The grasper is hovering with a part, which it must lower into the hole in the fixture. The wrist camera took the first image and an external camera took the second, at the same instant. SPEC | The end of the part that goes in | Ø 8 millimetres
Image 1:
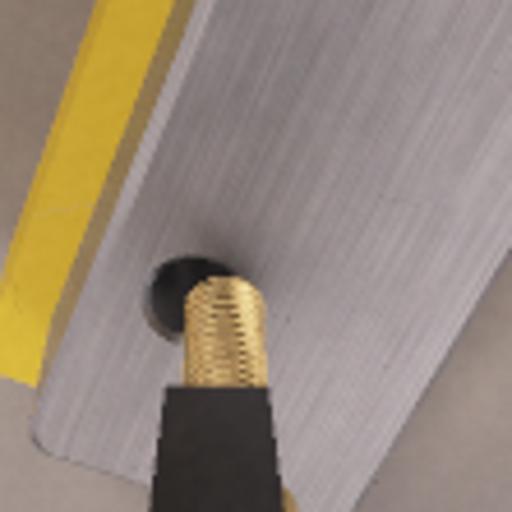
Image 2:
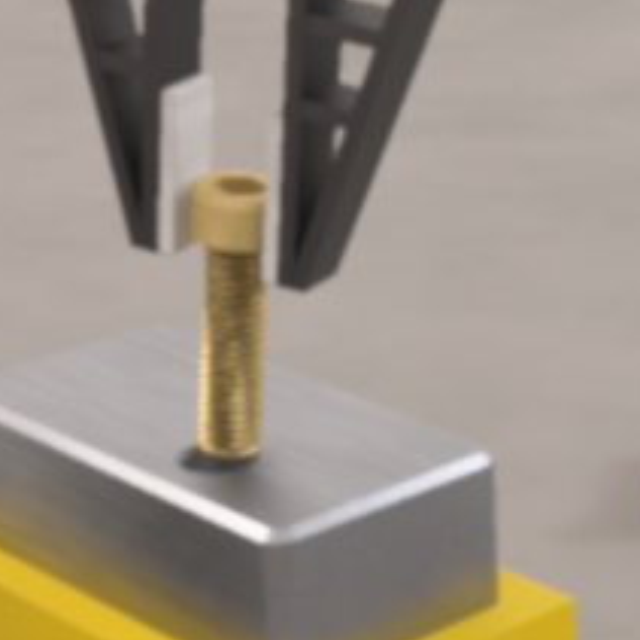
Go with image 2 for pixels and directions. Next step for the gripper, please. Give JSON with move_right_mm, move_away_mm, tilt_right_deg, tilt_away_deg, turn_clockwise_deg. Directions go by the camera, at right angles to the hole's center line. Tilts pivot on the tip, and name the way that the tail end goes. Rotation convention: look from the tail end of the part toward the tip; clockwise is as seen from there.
{"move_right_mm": -1.7, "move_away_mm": -2.4, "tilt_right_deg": -7, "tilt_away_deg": 3, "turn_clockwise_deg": 0}
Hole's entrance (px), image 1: (194, 302)
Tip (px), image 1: (224, 306)
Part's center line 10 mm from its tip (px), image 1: (225, 373)
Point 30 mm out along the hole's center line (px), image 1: (185, 492)
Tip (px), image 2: (229, 444)
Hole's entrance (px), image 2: (217, 457)
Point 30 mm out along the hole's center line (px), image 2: (196, 228)
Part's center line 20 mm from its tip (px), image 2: (235, 297)
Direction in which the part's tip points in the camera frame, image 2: [-0.12, 0.87, 0.48]
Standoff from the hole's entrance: 0.6 mm
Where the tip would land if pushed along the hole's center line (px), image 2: (230, 449)
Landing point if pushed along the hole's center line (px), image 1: (224, 303)
